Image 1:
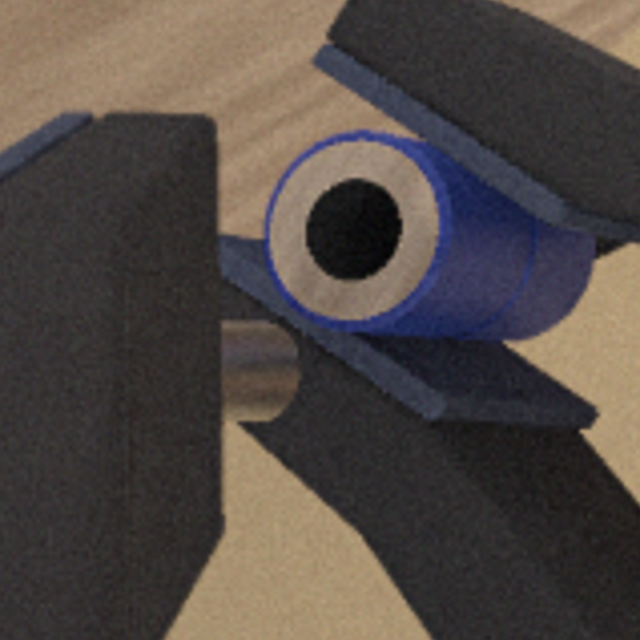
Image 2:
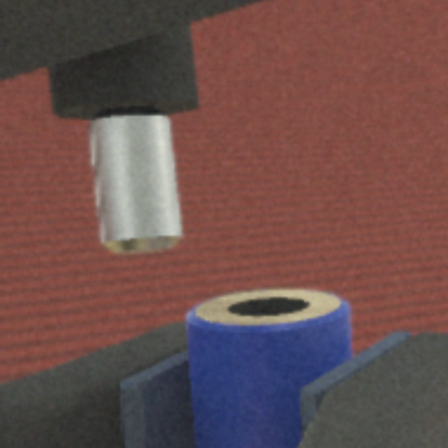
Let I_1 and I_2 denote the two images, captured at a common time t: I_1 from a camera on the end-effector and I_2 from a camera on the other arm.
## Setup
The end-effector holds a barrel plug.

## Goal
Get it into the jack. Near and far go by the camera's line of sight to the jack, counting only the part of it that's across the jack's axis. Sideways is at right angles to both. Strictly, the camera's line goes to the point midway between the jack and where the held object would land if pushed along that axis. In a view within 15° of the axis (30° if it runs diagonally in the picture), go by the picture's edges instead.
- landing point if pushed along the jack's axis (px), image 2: x=148, y=311
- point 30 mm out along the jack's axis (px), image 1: x=78, y=190
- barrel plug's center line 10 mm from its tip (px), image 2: x=129, y=123
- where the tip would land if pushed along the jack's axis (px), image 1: x=313, y=373
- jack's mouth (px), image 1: x=354, y=229
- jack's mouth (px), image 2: x=269, y=307
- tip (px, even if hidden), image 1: x=273, y=372
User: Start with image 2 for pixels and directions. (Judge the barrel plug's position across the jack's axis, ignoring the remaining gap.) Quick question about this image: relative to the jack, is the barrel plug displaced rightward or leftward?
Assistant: It's displaced leftward.
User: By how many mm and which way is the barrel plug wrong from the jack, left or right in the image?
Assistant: 8.5 mm left
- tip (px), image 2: x=143, y=250
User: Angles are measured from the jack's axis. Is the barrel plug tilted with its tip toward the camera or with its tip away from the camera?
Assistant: It's tilted 17° with its tip toward the camera.
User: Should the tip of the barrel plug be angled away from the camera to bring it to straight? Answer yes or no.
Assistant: yes
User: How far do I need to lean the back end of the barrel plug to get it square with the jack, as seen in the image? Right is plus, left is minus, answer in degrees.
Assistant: 2°
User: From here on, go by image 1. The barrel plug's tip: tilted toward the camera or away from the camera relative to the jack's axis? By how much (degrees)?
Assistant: toward, 17°
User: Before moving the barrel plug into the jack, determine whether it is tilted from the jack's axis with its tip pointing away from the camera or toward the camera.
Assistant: toward
